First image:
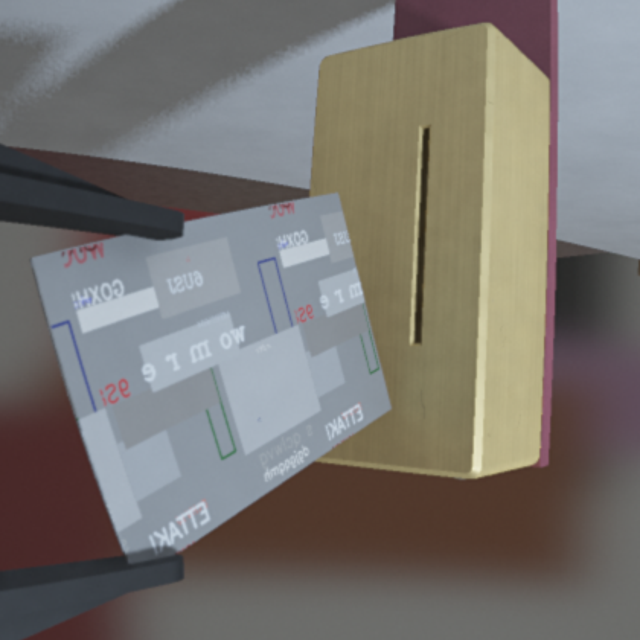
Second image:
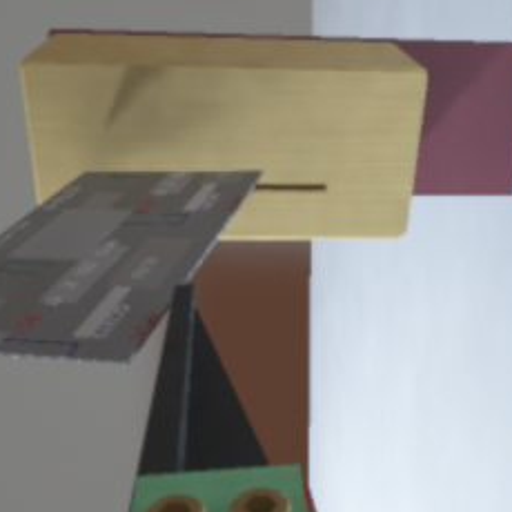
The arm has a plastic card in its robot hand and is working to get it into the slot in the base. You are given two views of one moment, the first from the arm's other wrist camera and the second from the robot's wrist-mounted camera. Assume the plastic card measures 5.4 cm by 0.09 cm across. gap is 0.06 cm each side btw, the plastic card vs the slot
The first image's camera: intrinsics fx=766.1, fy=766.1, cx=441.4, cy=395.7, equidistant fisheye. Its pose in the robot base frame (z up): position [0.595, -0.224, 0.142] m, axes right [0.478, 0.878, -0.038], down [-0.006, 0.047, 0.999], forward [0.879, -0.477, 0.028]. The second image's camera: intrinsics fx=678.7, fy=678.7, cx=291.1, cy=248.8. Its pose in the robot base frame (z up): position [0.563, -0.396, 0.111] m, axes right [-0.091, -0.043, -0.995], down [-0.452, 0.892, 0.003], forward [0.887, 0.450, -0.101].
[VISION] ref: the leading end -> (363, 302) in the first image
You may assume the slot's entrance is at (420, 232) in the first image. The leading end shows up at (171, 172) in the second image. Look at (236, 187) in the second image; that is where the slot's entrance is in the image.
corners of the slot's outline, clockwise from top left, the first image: (421, 129), (428, 128), (419, 342), (412, 342)
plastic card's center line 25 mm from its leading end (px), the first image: (302, 327)
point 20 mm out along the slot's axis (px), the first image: (375, 217)
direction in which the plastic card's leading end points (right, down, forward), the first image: [0.44, -0.32, 0.84]
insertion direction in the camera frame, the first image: [0.48, -0.01, 0.88]
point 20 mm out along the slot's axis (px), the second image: (237, 213)
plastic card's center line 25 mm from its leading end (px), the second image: (134, 208)
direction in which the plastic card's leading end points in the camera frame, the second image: [0.22, -0.46, 0.86]
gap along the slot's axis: 11 mm
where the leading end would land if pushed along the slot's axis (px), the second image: (174, 159)
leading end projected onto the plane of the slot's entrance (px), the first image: (387, 306)
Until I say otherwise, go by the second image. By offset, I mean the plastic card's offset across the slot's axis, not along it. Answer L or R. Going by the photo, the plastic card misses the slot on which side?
L
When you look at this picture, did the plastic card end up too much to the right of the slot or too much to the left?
left
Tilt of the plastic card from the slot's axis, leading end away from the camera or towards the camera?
towards
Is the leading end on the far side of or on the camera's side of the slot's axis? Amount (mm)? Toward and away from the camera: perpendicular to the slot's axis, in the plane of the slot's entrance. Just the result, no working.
7 mm to the camera's side
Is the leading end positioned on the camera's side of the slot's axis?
yes
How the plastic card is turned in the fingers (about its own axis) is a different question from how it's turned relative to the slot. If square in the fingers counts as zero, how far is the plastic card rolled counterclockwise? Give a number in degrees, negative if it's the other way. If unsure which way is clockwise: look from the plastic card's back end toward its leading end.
+5
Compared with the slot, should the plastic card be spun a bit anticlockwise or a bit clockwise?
clockwise
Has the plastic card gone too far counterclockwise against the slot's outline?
Yes
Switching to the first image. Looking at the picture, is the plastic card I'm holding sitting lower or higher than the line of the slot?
lower
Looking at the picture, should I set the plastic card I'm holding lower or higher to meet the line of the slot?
higher
